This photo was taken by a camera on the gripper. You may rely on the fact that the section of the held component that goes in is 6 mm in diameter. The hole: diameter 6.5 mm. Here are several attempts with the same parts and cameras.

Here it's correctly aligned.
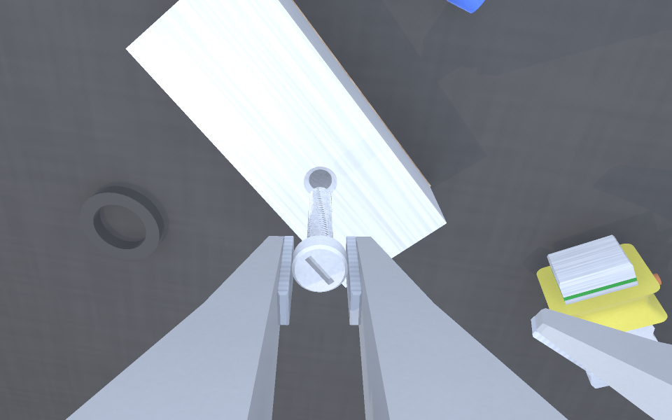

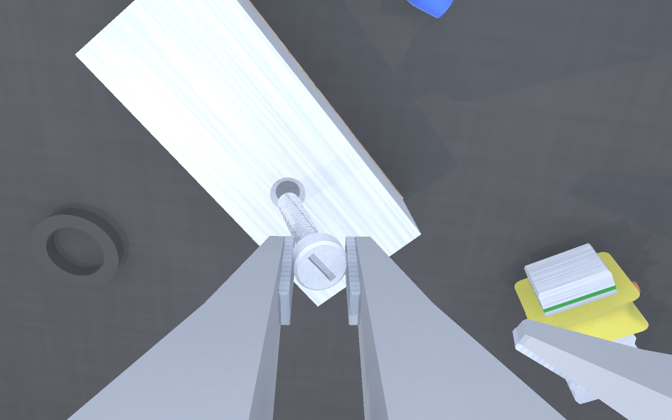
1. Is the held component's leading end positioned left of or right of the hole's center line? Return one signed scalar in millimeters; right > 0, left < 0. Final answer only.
0.2

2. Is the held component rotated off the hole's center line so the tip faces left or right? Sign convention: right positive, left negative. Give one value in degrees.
-11

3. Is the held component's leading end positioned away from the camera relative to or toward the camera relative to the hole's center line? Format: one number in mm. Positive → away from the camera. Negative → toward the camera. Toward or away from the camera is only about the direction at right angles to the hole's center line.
1.5
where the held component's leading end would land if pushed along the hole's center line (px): [288, 199]
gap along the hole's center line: 2.3 mm

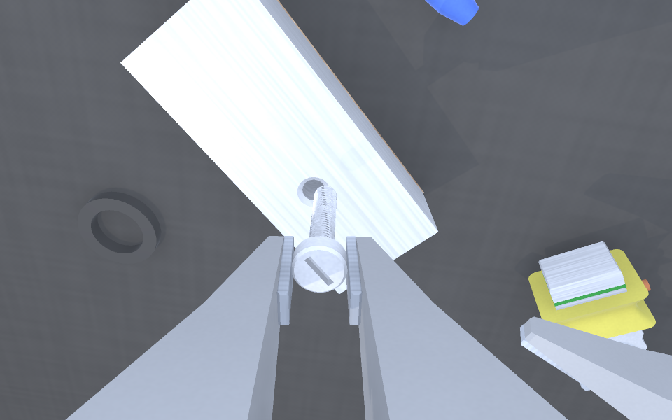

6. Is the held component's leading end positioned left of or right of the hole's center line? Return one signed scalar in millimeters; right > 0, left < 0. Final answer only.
3.2

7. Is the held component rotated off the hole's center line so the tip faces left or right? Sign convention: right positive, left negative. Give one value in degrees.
2

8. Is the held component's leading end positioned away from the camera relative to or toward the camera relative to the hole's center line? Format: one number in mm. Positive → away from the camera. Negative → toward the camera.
-4.1
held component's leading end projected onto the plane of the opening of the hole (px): [325, 179]
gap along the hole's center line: 10.3 mm

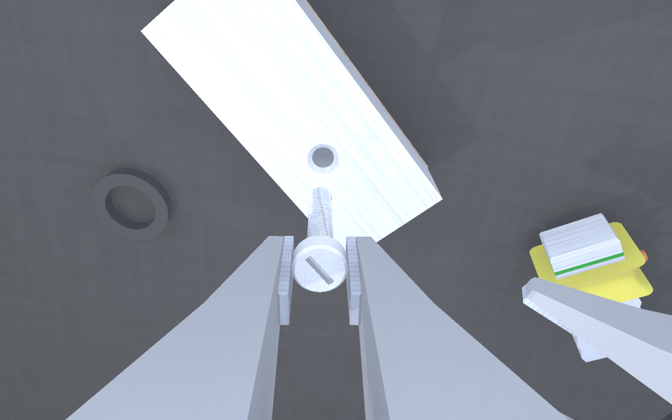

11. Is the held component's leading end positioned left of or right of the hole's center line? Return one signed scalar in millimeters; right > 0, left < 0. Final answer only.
-0.8

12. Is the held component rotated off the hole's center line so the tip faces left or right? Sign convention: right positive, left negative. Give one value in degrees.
0

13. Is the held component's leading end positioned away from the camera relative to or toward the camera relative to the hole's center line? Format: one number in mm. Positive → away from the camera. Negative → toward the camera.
2.7
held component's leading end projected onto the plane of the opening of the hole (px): [320, 167]
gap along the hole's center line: 20.2 mm

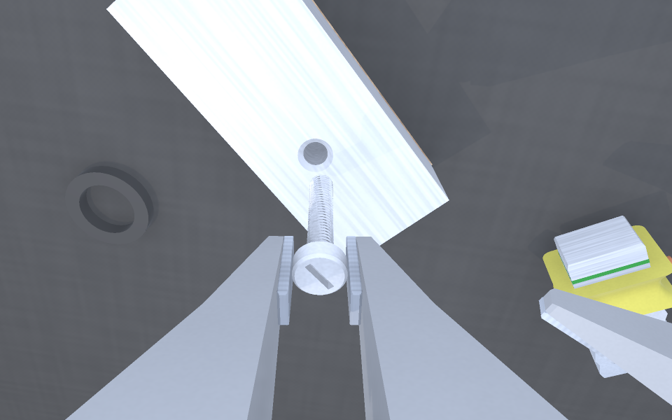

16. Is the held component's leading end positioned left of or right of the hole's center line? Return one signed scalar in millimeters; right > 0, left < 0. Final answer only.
1.7

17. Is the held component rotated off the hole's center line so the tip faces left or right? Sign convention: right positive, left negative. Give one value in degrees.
0

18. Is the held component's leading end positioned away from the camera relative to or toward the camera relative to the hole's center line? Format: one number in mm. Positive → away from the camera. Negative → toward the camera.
5.6
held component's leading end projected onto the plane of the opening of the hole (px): [321, 175]
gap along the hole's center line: 5.6 mm

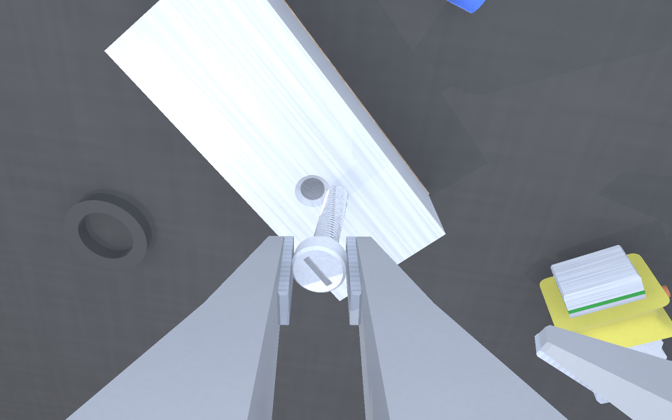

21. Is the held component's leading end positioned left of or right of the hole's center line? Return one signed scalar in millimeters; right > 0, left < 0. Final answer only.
6.6

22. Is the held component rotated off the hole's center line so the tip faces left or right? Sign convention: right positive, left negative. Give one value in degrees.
8

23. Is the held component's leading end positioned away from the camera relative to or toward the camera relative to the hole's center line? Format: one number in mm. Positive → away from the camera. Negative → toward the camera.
0.3
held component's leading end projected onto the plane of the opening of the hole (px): [337, 191]
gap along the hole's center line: 2.0 mm

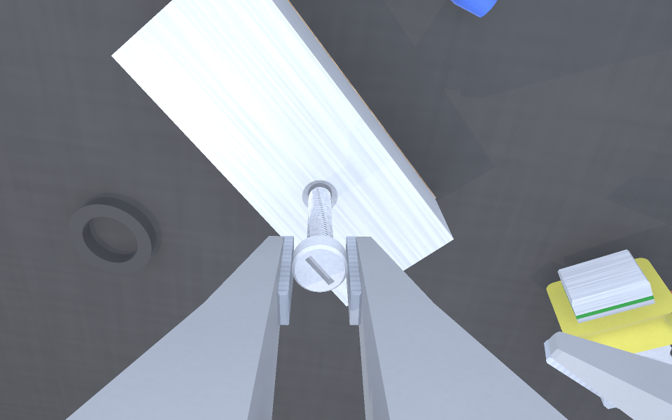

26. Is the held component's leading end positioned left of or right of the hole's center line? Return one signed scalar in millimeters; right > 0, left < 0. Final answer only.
0.0

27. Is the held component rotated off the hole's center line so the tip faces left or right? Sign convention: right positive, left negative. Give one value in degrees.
0

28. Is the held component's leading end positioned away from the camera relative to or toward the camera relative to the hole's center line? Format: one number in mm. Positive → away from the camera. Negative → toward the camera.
0.0
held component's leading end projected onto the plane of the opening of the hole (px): [320, 196]
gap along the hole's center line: 0.2 mm

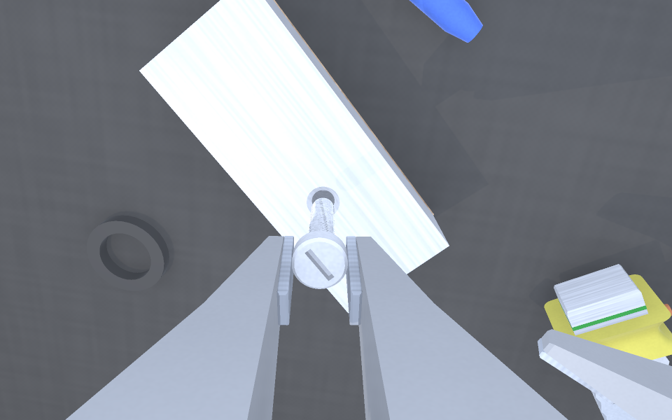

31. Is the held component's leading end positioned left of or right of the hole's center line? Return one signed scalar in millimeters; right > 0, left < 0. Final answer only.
0.0

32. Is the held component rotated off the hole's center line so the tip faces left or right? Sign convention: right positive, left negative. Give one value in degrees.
0

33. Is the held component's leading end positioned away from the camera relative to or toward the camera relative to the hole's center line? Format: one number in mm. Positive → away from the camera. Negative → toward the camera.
-1.6
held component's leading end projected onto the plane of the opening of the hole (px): [323, 197]
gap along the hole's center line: 9.2 mm
